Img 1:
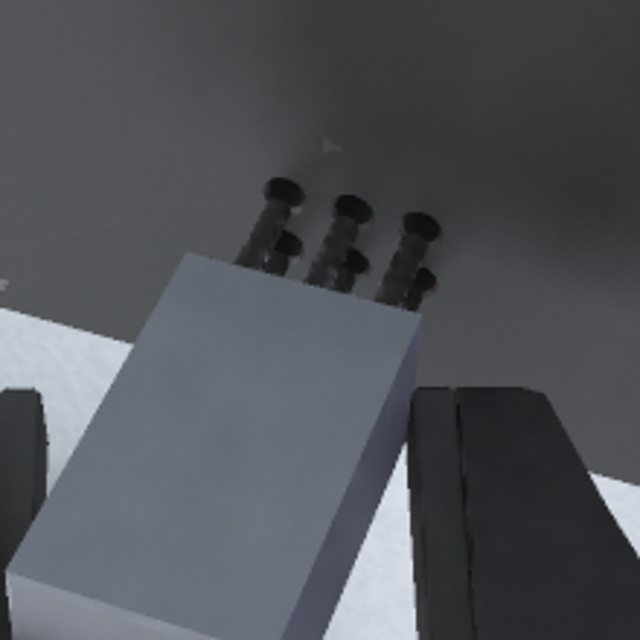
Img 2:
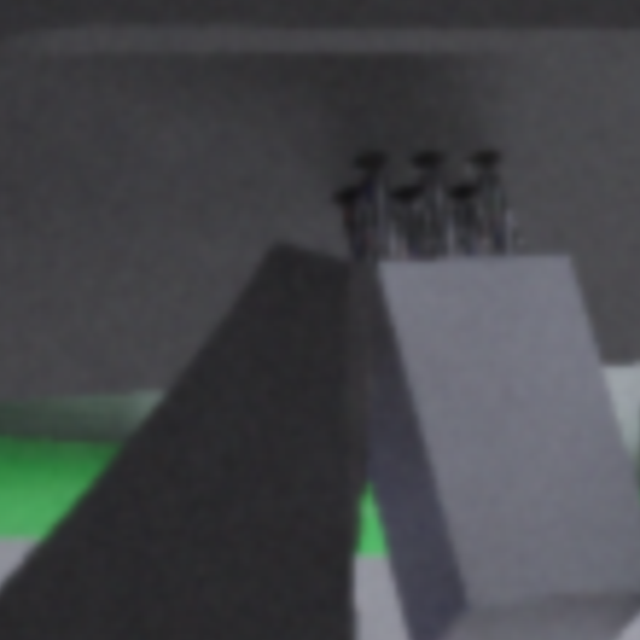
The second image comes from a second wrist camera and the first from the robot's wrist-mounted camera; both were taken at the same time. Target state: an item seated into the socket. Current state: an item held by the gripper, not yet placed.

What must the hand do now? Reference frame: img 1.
It's lined up and straight, so push it straight in.
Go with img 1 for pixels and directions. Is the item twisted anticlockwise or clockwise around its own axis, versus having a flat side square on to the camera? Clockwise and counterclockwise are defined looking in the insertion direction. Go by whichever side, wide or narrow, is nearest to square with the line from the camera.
Anticlockwise
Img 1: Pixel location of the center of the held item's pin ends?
[344, 252]
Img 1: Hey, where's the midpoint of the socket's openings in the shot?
[350, 238]
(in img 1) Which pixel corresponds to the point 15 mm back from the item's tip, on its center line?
[238, 468]
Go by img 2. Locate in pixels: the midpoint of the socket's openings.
[416, 179]
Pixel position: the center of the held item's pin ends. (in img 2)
[420, 195]
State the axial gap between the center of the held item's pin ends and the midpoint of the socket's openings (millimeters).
1
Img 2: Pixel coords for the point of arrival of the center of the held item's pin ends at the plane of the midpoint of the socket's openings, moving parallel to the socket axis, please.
[416, 179]
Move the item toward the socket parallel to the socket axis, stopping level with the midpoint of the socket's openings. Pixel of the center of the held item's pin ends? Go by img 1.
[351, 238]
